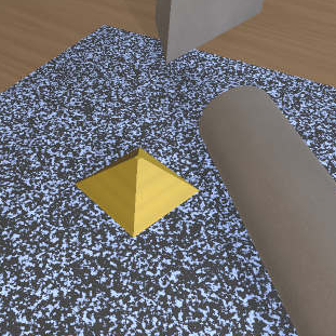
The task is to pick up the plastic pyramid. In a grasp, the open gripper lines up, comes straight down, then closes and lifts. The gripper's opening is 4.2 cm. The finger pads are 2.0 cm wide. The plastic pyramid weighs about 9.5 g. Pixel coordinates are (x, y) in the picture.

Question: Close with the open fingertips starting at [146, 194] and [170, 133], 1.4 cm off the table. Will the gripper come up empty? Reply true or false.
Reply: true
